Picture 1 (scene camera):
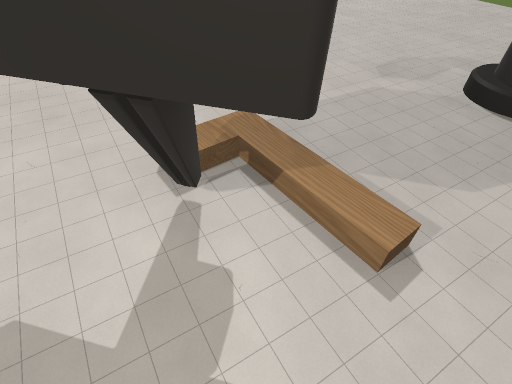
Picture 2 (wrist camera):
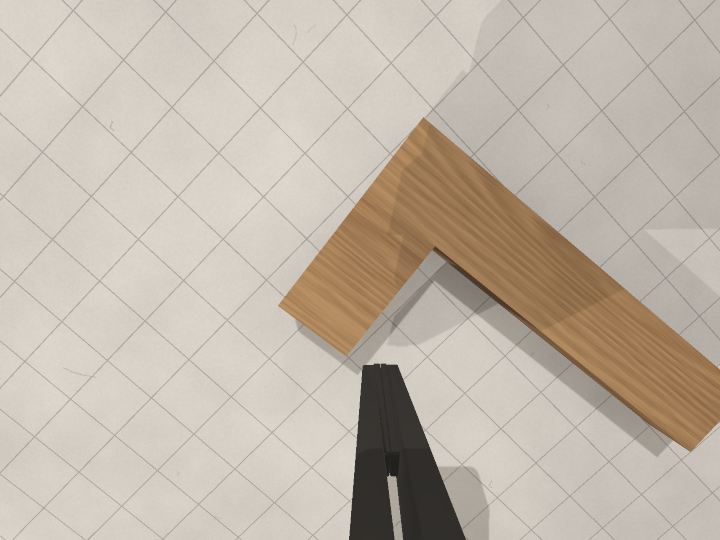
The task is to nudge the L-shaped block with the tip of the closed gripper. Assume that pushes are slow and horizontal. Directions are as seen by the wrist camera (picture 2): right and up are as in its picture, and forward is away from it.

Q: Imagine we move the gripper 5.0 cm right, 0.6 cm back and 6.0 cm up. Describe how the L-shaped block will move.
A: It slides, and turns clockwise by about 25° (seen from above).

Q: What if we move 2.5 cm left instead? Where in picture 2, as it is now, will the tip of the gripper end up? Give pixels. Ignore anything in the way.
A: (309, 373)
